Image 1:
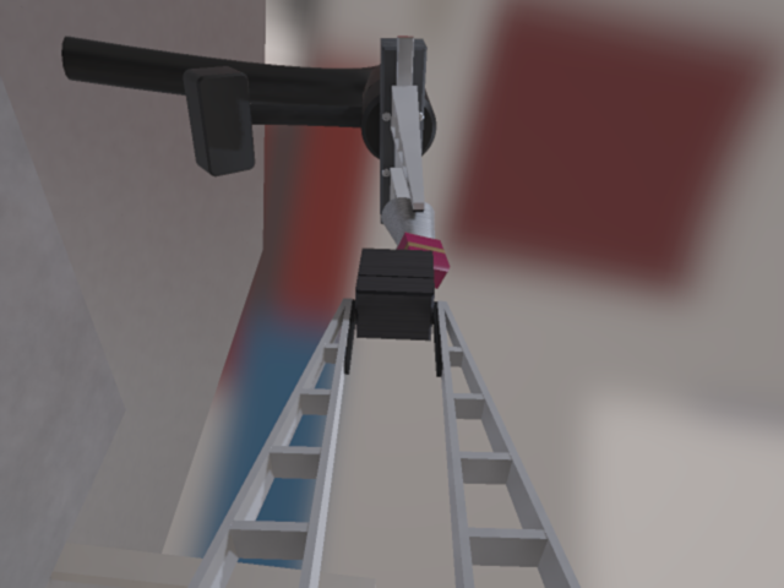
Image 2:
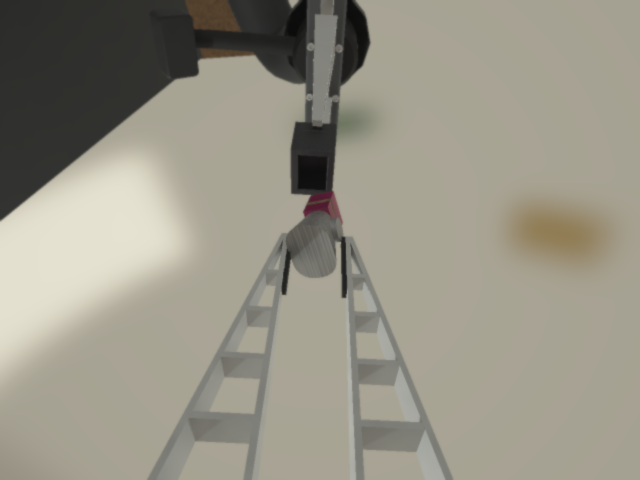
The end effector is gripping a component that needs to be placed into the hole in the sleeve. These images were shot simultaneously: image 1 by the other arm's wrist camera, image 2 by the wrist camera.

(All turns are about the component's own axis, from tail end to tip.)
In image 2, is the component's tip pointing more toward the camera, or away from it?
Away

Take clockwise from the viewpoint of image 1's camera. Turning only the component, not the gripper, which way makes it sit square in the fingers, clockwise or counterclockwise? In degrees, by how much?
Counterclockwise, 19°
